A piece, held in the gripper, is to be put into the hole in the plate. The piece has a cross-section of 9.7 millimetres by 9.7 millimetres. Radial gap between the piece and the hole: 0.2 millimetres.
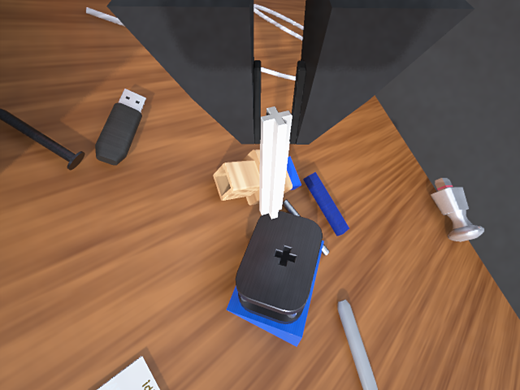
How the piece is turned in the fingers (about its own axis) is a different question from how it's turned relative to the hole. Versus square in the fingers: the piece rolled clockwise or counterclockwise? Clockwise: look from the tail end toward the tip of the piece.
Counterclockwise
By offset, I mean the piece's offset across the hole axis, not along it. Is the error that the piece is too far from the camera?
Yes
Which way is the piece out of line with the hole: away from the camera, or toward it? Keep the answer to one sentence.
It is out of line away from the camera.
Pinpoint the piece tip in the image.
(270, 209)
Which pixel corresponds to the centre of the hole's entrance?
(285, 255)
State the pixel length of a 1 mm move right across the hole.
2.0
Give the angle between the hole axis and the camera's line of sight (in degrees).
25.3°
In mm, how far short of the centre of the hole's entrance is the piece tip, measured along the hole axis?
24.3 mm
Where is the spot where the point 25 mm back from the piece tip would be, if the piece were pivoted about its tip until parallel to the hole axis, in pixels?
(272, 173)
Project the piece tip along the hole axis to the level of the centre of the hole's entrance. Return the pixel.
(269, 235)
